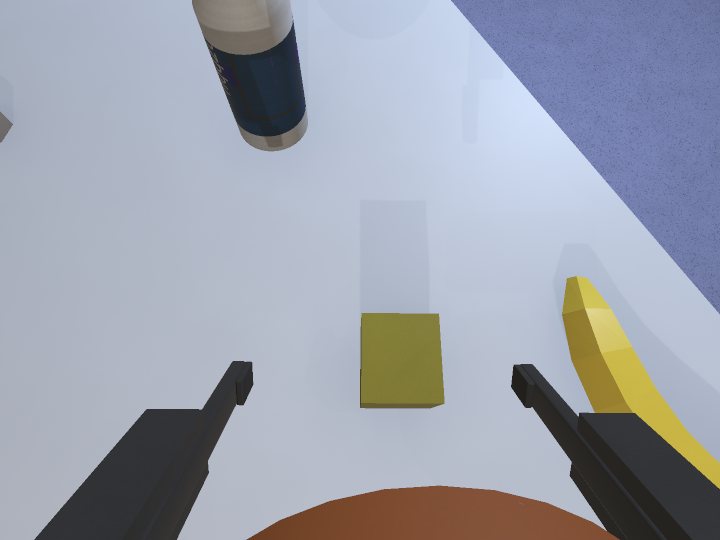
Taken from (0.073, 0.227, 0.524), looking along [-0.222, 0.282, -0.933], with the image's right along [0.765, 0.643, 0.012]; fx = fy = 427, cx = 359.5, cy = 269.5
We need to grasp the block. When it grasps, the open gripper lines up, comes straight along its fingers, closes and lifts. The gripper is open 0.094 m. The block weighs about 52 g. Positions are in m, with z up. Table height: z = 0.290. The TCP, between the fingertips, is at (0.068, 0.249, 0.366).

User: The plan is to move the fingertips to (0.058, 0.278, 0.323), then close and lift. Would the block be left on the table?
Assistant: No.

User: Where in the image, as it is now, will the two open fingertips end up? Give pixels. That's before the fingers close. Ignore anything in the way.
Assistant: (302, 325) and (497, 327)

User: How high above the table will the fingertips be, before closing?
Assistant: 0.033 m

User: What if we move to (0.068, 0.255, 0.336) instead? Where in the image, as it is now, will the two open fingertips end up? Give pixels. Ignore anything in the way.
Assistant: (277, 371) and (495, 374)

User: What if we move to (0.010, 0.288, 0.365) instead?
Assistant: (221, 209) and (445, 212)

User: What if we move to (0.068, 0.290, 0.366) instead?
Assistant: (327, 291) and (567, 294)

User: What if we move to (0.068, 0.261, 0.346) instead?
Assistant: (284, 356) and (511, 358)

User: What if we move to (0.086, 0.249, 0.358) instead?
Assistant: (293, 409) and (547, 411)

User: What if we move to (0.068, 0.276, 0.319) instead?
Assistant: (314, 341) and (509, 343)

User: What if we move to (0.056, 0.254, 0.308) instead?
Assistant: (269, 366) and (458, 368)

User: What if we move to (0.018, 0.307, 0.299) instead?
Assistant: (289, 252) and (453, 254)
